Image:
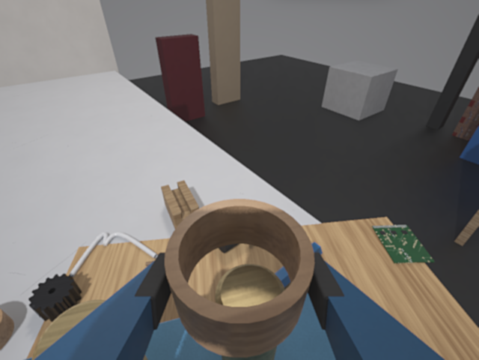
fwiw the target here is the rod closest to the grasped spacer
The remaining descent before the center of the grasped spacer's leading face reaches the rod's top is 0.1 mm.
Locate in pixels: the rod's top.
[250, 291]

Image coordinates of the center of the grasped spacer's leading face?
[239, 285]

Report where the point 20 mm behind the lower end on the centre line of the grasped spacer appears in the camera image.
[239, 246]

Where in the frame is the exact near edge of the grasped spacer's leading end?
[236, 357]

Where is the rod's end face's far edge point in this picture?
[250, 265]

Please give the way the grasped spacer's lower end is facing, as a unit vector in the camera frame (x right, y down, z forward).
[0.00, 0.80, 0.60]

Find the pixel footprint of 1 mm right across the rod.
3.0

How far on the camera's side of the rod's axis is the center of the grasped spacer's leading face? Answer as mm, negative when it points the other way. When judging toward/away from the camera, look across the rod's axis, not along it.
-1.9

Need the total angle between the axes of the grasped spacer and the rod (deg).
0°
